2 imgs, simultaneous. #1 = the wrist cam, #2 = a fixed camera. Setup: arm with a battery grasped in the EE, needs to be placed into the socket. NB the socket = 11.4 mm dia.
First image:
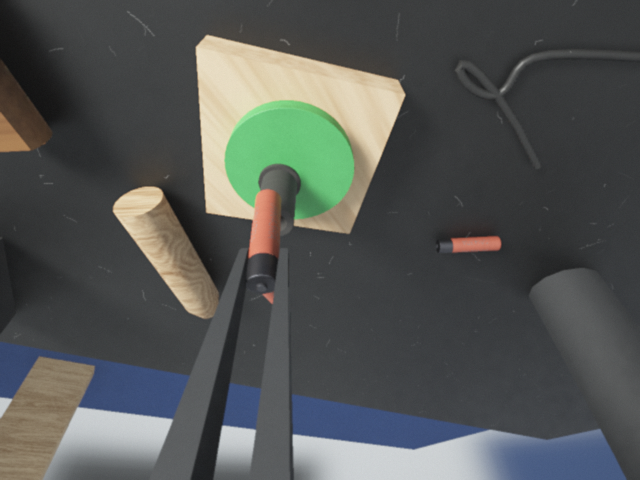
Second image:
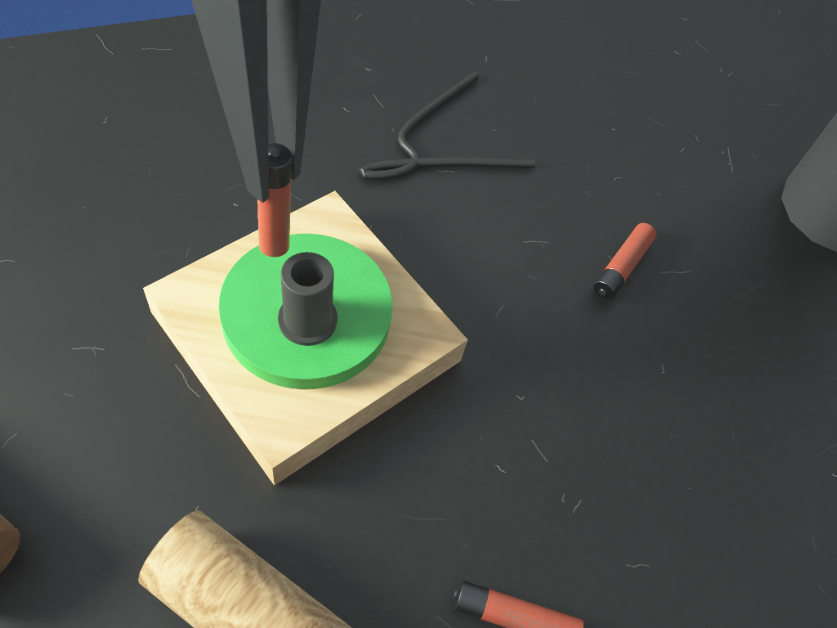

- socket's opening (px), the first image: [274, 223]
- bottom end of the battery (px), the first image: [268, 199]
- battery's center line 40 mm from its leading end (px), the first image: [262, 275]
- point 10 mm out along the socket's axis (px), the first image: [272, 238]
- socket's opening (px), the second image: [307, 272]
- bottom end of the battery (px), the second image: [274, 245]
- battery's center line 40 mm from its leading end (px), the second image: [274, 163]
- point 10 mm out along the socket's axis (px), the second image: [307, 255]
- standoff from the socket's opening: 1.6 mm
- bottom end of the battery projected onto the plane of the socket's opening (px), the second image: [274, 248]
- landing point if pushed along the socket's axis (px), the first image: [269, 196]

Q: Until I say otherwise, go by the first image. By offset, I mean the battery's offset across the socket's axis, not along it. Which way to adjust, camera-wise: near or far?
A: Far.

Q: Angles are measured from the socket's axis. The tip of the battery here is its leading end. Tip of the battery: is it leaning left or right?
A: Left.

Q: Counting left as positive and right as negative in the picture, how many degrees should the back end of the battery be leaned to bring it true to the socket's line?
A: 3.1°

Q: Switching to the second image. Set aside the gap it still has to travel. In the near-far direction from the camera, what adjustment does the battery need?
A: Move it nearer the camera.

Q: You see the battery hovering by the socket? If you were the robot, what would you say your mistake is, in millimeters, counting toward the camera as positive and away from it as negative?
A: -10.5 mm
